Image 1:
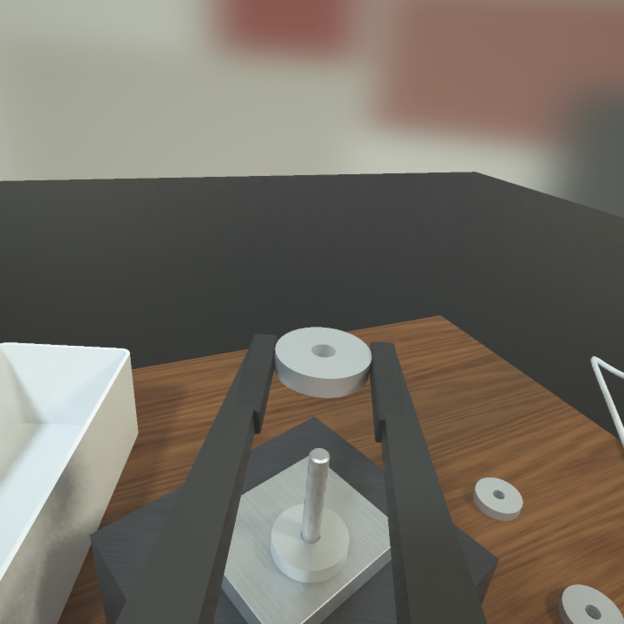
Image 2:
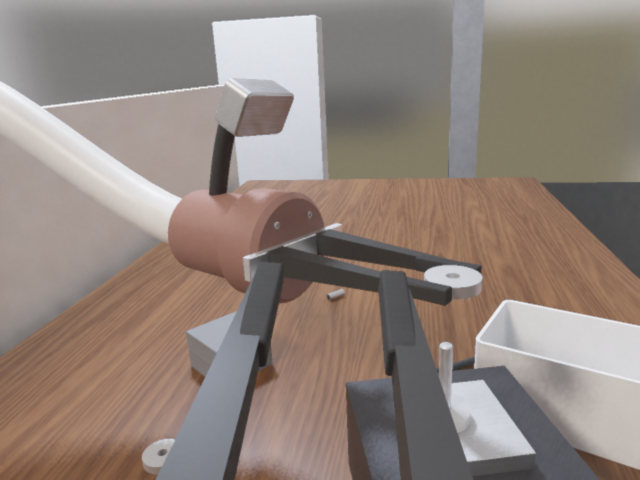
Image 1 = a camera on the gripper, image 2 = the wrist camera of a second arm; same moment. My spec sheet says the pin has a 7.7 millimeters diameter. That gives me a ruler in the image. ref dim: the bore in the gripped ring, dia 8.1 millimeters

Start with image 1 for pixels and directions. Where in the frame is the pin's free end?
x=319, y=454
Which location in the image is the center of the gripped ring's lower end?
x=321, y=369
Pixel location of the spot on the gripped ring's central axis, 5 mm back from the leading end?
x=322, y=356
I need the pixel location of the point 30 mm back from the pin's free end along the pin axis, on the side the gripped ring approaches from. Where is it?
x=327, y=386
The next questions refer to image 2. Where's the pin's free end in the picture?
x=446, y=344
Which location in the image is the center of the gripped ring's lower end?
x=452, y=287
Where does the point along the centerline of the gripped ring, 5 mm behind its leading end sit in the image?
x=452, y=279
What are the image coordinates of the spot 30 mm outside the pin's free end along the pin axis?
x=448, y=298
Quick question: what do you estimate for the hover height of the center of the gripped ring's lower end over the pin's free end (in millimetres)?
36 mm
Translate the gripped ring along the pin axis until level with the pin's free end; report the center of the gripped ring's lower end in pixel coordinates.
x=450, y=343
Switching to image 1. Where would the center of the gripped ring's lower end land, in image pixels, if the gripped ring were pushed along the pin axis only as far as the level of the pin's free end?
x=313, y=450
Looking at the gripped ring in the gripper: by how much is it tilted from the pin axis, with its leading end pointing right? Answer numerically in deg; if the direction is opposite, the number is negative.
0
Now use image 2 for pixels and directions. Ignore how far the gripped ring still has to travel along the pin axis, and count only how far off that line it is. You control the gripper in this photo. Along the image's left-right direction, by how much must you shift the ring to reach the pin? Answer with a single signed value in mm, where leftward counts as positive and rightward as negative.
+2 mm
